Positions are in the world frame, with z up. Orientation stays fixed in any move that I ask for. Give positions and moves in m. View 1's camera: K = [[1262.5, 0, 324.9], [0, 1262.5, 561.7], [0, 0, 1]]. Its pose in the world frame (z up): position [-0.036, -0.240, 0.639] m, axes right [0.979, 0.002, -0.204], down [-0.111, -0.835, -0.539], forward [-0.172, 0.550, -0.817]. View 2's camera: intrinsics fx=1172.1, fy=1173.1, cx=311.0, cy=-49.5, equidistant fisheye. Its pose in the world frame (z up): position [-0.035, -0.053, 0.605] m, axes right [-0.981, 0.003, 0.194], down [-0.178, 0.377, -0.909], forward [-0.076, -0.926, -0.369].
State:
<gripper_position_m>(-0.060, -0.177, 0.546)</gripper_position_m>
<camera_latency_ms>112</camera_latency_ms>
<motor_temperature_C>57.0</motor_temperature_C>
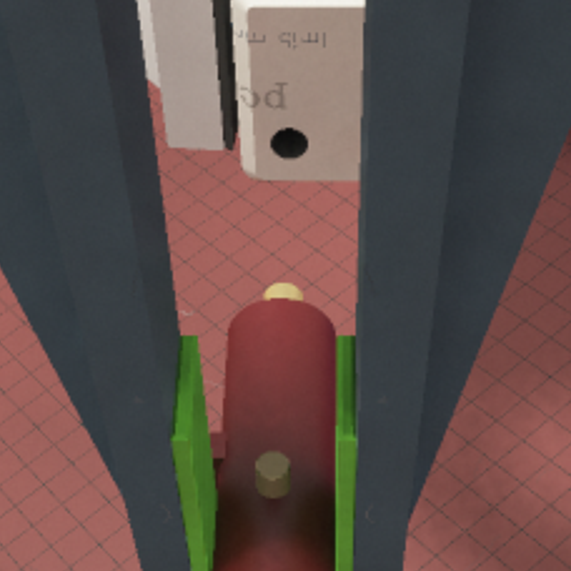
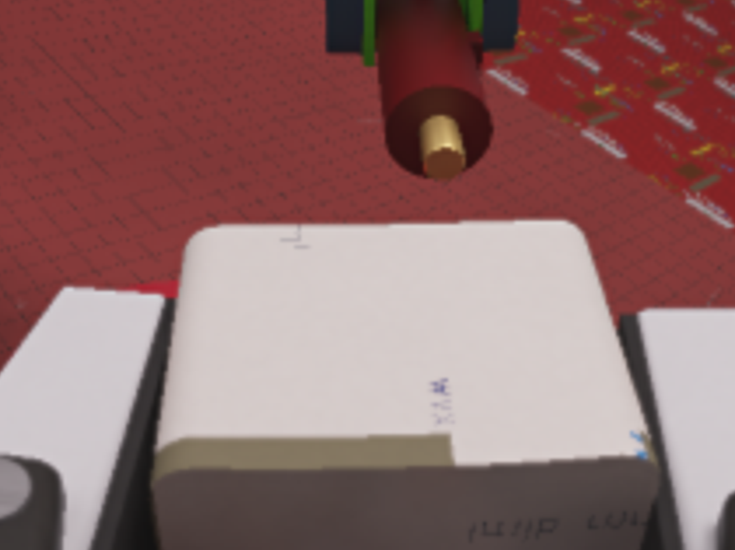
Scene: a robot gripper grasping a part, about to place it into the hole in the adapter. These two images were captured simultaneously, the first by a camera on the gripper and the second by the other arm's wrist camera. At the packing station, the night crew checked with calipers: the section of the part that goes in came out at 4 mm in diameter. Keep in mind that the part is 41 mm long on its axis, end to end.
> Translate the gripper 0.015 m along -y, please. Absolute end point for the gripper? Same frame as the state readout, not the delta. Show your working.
Now at (-0.060, -0.177, 0.546)
Move by (0.000, -0.015, 0.000)
x: -0.060 + 0.000 = -0.060
y: -0.177 - 0.015 = -0.192
z: 0.546 + 0.000 = 0.546
Answer: (-0.060, -0.192, 0.546)
